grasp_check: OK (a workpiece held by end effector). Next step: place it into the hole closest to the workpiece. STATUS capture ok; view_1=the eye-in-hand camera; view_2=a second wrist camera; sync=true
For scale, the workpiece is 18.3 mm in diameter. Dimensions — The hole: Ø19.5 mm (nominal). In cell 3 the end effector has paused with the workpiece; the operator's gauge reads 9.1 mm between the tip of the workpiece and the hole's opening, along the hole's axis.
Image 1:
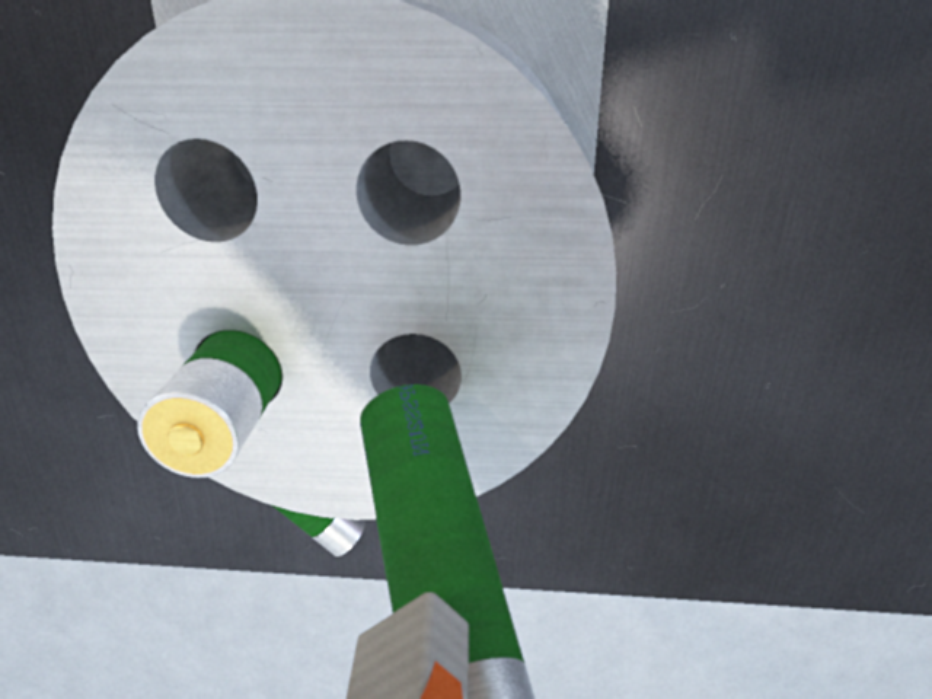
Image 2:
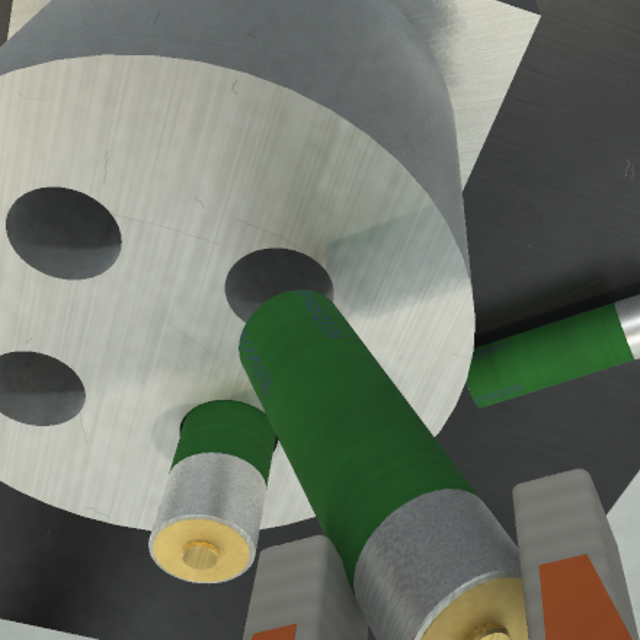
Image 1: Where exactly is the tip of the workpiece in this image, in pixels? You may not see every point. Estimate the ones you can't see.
(404, 413)
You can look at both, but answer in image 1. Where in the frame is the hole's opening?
(415, 375)
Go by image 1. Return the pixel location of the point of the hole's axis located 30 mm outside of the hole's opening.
(394, 460)
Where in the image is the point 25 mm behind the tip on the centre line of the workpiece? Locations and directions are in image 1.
(430, 523)
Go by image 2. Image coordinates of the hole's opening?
(279, 292)
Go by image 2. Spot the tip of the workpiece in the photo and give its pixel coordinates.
(291, 337)
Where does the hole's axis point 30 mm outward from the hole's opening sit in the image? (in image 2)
(252, 424)
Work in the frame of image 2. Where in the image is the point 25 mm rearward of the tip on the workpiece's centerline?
(343, 423)
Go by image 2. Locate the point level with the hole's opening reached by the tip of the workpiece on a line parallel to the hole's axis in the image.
(297, 302)
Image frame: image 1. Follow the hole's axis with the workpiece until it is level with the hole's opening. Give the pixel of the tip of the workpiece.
(410, 390)
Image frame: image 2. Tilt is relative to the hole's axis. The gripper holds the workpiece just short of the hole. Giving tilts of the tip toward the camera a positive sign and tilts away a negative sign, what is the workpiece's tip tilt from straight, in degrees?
-15°
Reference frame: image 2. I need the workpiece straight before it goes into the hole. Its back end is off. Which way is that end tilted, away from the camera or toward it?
Toward the camera.
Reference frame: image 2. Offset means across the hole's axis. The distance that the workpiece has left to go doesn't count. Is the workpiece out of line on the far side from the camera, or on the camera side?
On the far side from the camera, 2 mm.
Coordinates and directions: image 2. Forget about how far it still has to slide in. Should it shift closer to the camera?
Yes
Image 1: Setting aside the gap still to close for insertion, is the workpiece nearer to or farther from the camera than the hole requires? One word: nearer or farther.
farther
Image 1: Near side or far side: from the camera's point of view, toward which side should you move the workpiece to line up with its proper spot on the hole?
Near side
